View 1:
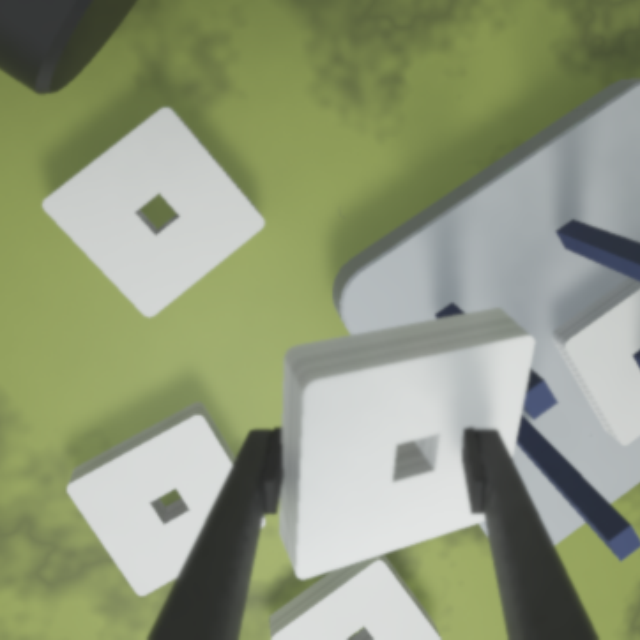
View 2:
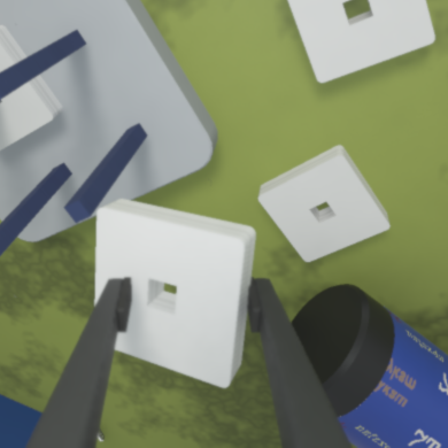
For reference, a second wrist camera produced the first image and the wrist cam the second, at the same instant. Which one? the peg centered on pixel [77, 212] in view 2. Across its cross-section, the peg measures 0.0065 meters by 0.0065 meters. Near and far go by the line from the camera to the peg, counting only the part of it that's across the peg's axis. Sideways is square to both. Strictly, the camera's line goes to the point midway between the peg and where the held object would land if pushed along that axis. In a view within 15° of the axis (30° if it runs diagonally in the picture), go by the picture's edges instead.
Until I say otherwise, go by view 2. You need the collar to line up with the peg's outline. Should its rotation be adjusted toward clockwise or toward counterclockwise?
It should be adjusted toward counterclockwise.
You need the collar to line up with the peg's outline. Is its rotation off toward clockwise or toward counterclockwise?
It's off toward clockwise.
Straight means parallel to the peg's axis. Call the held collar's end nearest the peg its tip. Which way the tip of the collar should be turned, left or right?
It should be turned to the left.
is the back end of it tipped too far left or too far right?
left
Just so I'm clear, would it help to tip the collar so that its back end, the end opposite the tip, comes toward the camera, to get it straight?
No
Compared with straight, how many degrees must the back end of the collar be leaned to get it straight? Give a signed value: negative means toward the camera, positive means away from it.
+9°
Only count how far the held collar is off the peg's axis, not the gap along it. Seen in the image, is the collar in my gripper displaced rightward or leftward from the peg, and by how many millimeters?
Rightward, 35.9 mm
